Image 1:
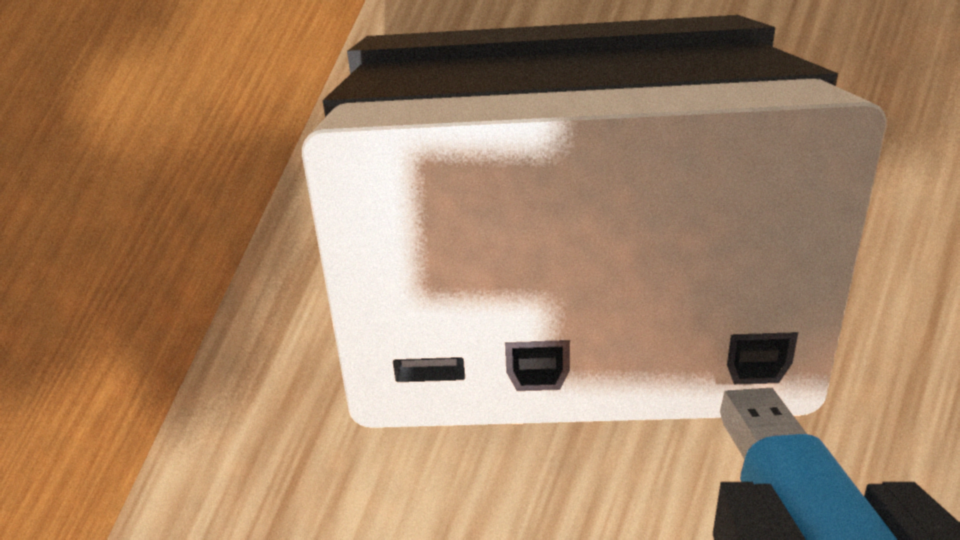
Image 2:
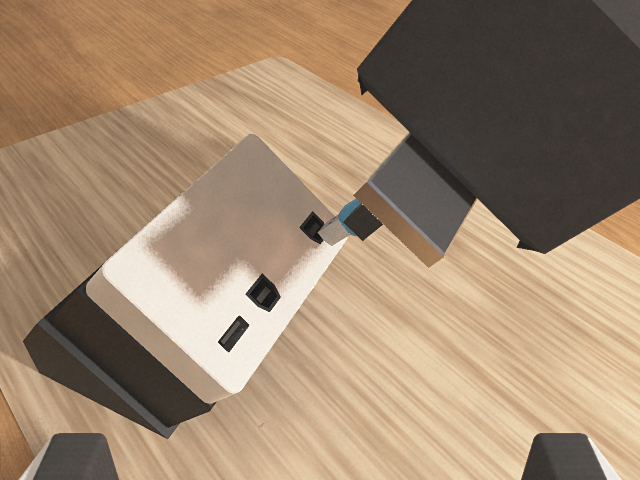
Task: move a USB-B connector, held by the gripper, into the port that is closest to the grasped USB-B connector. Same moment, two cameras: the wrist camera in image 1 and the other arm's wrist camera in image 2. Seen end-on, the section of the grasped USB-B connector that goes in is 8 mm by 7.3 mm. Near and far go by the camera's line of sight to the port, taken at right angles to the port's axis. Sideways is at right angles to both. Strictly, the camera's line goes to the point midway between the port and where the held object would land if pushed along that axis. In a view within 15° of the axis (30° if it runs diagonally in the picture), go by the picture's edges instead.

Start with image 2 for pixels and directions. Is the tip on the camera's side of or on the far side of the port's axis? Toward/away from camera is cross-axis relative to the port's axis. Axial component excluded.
Camera's side
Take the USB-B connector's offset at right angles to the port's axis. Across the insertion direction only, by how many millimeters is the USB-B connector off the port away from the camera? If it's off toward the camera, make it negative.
-4.0 mm
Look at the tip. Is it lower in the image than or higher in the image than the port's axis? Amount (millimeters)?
Lower, 4.6 mm
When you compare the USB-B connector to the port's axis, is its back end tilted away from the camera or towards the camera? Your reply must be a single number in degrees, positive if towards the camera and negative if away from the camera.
-7
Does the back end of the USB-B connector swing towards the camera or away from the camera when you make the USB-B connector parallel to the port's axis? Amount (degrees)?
Towards, 7 degrees
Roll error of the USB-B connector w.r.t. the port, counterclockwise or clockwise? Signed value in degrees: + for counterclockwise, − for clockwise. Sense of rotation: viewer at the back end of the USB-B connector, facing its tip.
-3
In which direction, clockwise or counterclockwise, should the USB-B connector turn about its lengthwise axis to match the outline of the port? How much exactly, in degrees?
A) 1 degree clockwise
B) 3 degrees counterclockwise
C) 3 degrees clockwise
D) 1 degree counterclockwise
B
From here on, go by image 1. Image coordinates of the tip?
(743, 405)
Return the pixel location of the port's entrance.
(760, 359)
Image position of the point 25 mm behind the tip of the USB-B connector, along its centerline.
(828, 534)
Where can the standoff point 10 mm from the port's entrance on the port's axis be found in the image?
(782, 395)
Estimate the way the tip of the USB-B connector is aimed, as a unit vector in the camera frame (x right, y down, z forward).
[-0.10, -0.49, 0.87]
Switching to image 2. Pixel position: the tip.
(327, 235)
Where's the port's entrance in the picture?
(315, 228)
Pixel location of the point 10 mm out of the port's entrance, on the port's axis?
(330, 217)
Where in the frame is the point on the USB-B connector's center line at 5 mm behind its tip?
(337, 229)
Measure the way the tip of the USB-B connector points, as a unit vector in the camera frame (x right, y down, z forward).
[-0.66, 0.41, 0.63]
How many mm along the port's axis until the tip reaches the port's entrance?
7.8 mm
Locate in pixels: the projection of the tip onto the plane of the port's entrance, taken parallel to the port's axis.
(315, 243)
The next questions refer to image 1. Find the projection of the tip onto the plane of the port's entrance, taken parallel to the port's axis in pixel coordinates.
(728, 376)
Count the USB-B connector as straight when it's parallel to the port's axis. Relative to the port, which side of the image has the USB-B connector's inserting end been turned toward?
Left
